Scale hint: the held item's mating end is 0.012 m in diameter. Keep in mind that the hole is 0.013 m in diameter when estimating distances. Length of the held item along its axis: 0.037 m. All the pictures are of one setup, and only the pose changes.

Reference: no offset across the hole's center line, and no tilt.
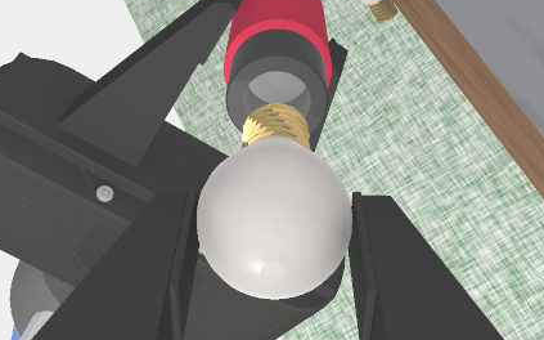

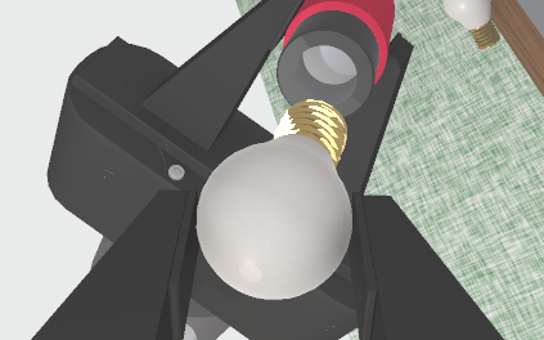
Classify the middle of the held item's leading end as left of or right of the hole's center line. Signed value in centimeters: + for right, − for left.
0.18

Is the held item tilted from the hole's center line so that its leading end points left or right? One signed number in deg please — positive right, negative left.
2

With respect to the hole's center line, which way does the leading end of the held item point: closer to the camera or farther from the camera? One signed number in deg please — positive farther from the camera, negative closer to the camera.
-7

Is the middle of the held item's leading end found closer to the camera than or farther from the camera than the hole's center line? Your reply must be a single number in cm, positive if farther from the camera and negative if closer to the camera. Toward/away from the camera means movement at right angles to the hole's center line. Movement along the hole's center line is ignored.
0.13
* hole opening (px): (324, 76)

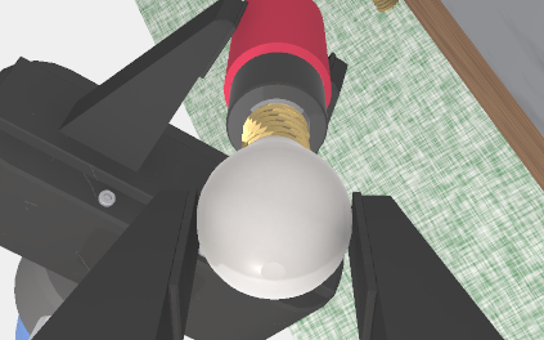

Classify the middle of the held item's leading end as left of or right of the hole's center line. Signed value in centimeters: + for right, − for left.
-0.01

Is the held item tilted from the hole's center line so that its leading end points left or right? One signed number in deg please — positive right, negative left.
0

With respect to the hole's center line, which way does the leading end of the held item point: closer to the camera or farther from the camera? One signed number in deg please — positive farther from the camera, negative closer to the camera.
3

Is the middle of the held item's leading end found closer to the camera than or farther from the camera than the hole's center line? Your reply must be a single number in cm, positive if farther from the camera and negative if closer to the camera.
-0.53
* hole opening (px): (276, 127)

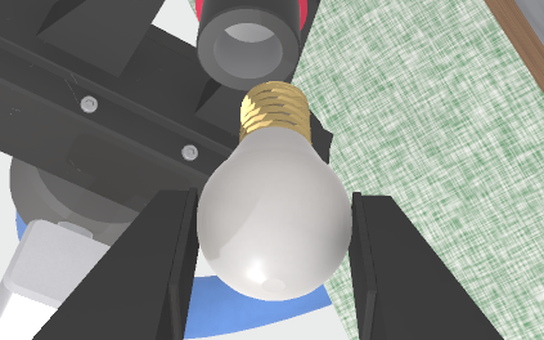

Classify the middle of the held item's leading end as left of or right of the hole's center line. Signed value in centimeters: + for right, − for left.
0.54

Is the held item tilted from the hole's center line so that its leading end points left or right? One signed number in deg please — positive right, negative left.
0

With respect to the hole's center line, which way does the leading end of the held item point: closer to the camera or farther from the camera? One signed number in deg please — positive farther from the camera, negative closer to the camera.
1

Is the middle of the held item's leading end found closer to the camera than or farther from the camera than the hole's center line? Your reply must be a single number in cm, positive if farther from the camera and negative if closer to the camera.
0.02
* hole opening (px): (248, 51)

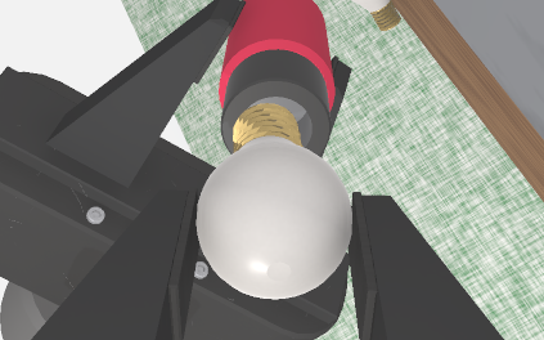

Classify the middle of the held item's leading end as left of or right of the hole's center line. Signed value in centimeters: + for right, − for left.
-0.17

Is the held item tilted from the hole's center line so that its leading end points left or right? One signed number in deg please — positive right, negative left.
-4

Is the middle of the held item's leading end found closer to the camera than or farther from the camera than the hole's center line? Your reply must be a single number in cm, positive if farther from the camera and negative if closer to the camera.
0.01
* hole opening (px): (275, 129)

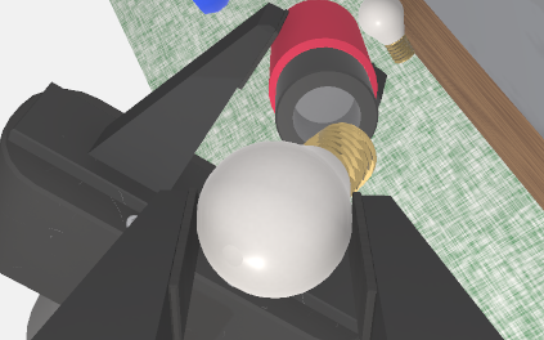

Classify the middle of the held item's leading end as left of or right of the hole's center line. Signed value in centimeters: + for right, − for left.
0.25

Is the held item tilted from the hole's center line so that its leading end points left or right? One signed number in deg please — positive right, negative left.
28

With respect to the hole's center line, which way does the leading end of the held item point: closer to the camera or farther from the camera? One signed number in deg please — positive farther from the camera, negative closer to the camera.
8

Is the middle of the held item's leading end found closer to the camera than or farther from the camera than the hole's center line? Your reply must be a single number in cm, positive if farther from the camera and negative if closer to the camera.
0.15
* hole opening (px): (326, 118)

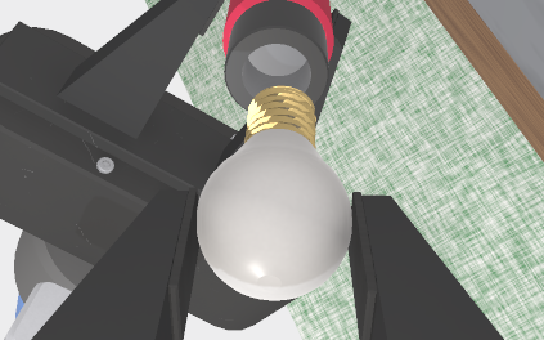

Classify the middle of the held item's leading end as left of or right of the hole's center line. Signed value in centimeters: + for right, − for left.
0.13

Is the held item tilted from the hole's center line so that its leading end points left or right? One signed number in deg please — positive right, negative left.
2

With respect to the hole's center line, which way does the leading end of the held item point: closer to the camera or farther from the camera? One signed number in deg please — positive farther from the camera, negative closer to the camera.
-7

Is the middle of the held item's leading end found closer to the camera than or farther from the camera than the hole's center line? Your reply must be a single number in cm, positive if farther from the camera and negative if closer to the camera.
0.09
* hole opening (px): (276, 75)
